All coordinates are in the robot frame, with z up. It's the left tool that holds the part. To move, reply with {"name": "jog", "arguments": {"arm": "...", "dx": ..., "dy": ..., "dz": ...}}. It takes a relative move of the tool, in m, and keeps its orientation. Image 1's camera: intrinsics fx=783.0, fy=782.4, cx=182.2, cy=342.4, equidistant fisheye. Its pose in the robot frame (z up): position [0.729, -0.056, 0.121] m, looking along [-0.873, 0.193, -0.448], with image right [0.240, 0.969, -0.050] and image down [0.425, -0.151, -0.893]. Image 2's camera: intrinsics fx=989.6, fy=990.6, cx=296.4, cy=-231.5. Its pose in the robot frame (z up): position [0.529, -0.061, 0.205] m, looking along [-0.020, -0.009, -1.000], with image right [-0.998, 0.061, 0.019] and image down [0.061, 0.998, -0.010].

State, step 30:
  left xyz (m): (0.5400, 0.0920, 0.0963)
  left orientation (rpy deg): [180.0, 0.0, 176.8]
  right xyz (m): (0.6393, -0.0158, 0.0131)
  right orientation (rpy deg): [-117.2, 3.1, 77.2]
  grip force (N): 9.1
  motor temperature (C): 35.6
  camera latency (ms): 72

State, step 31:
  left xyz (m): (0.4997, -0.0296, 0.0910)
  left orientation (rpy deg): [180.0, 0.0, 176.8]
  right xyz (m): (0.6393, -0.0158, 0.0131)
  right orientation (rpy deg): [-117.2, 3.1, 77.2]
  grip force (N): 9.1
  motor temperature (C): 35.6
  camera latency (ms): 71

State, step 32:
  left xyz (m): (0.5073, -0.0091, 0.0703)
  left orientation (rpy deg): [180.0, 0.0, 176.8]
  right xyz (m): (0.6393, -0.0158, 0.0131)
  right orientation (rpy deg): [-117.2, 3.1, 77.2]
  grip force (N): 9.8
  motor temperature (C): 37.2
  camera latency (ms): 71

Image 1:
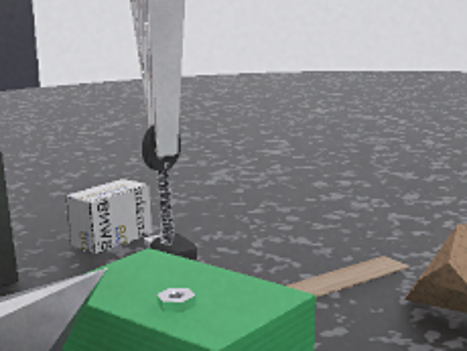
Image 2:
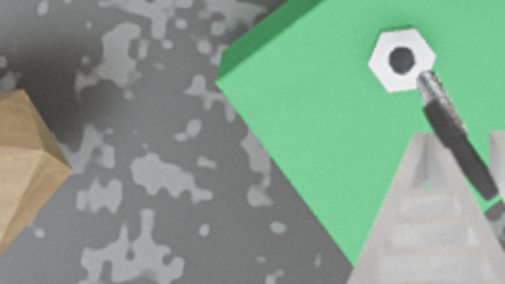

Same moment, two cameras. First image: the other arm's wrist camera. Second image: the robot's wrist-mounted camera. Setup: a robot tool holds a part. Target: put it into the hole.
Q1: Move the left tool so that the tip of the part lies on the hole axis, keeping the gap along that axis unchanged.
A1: {"name": "jog", "arguments": {"arm": "left", "dx": 0.0021, "dy": 0.0012, "dz": 0.0000}}
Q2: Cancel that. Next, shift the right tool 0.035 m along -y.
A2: {"name": "jog", "arguments": {"arm": "right", "dx": 0.0000, "dy": -0.0350, "dz": 0.0000}}
